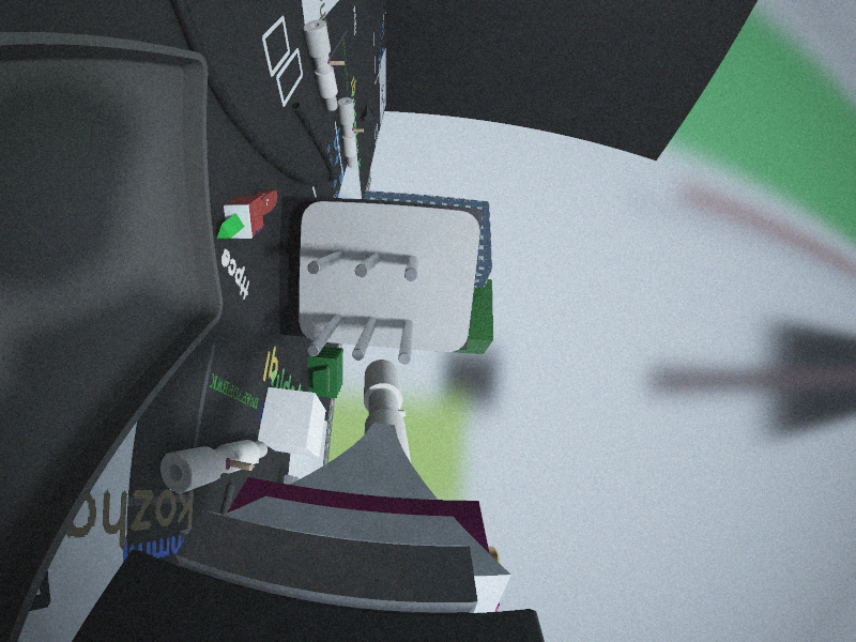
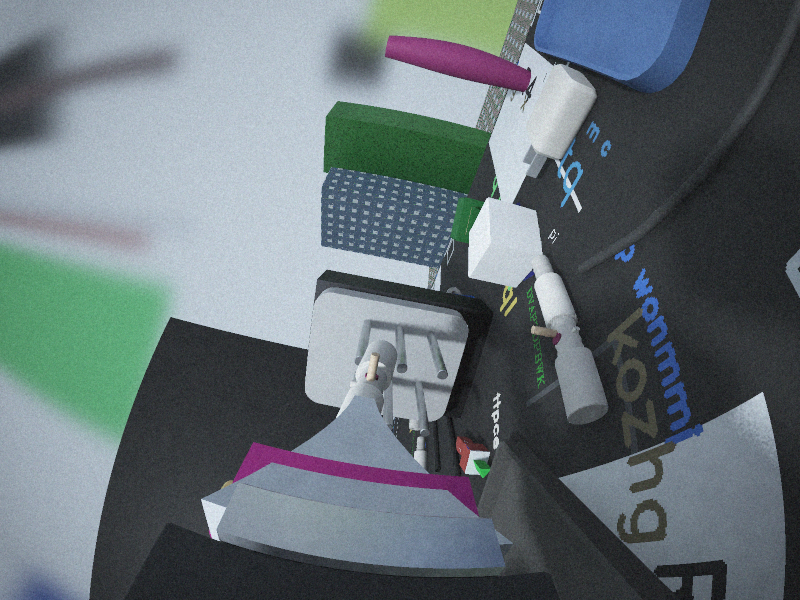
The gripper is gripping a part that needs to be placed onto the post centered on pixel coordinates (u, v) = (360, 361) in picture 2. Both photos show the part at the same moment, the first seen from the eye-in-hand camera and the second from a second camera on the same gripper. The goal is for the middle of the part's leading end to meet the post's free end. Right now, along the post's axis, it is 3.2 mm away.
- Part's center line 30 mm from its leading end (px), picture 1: (383, 410)

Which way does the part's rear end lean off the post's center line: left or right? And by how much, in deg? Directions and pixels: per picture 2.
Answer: Left, 7 degrees

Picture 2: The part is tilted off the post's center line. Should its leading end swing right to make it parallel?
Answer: No

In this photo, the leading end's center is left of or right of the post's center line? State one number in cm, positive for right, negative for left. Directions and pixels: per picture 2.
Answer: +1.0
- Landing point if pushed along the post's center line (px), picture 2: (381, 351)
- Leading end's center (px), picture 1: (381, 374)
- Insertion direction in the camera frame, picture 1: [-0.02, -0.27, 0.96]
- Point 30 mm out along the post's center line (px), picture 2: (353, 394)

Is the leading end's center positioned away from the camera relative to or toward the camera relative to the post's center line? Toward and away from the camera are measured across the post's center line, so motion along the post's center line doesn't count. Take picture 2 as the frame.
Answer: Toward
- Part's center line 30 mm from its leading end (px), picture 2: (370, 385)
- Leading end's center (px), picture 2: (381, 354)
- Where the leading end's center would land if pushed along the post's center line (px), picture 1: (382, 371)
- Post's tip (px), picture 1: (404, 358)
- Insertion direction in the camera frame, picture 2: [-0.02, -0.27, 0.96]
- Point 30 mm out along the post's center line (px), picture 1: (401, 390)
